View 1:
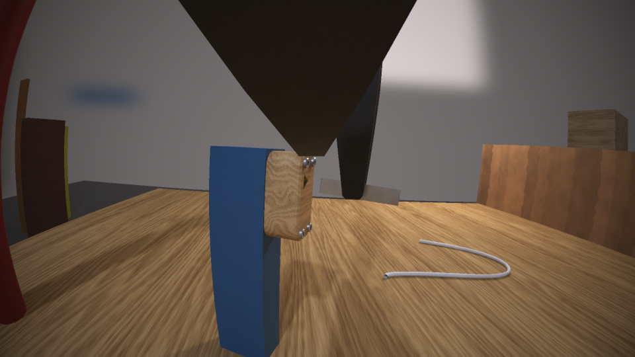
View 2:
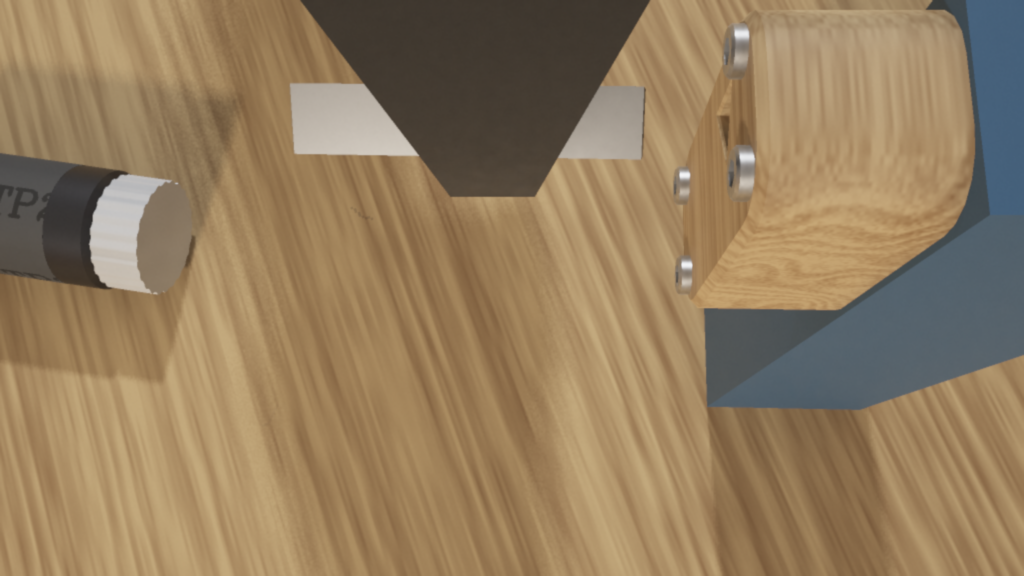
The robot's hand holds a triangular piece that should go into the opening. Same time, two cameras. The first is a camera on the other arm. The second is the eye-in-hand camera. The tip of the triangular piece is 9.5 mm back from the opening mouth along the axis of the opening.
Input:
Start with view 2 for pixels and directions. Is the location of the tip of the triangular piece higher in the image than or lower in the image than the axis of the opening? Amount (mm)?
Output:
0.3 mm lower

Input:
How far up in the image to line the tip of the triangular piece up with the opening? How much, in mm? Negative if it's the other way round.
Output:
0.3

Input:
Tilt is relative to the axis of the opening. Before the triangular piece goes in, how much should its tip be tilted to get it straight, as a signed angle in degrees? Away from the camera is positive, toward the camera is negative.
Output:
+3°
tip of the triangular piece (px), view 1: (321, 184)
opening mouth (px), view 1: (305, 182)
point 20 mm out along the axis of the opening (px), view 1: (340, 185)
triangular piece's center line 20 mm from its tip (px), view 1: (357, 190)
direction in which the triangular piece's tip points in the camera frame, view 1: [-0.95, -0.15, 0.28]
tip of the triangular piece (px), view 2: (643, 121)
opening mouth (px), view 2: (724, 119)
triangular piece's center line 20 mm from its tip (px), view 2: (478, 119)
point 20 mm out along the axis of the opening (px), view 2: (555, 118)
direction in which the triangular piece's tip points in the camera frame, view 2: [0.99, 0.03, -0.10]
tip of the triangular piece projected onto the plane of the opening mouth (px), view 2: (723, 121)
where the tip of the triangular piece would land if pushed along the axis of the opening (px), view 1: (305, 183)
